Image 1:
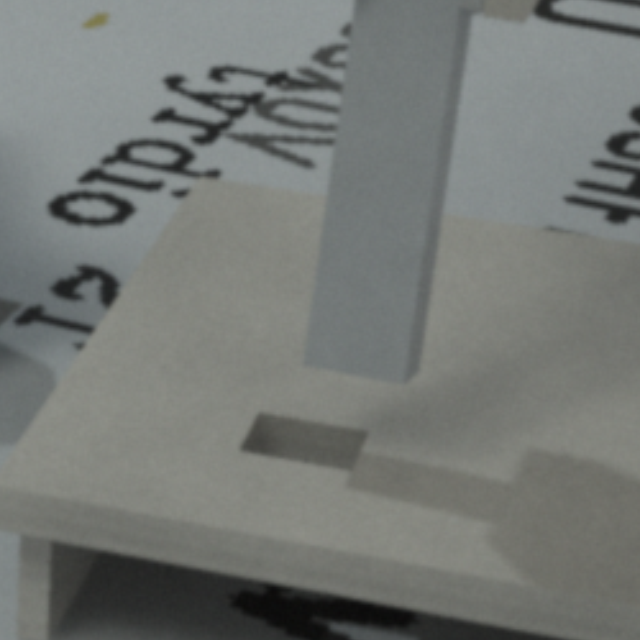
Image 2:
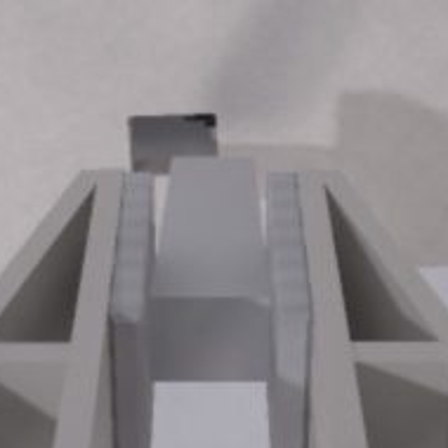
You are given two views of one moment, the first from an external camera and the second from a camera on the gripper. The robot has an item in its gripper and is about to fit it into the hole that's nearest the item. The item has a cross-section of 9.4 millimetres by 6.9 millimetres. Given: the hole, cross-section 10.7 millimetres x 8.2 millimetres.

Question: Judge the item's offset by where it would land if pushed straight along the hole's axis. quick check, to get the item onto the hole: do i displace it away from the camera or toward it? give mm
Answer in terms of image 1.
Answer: away from the camera, 1.8 mm
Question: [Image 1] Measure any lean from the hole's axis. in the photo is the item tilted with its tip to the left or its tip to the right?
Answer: left
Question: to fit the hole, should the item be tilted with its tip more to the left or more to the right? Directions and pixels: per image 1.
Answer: right
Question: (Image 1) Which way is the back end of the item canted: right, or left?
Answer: It's canted right.
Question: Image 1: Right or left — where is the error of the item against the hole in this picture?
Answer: Right
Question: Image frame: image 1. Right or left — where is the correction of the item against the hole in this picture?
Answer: Left
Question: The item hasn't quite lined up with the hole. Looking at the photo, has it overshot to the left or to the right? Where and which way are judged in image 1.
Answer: It has overshot to the right.
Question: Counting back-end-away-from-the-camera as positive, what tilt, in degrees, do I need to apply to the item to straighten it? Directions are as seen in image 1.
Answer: -14 degrees
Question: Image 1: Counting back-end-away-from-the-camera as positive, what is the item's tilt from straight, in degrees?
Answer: 14 degrees
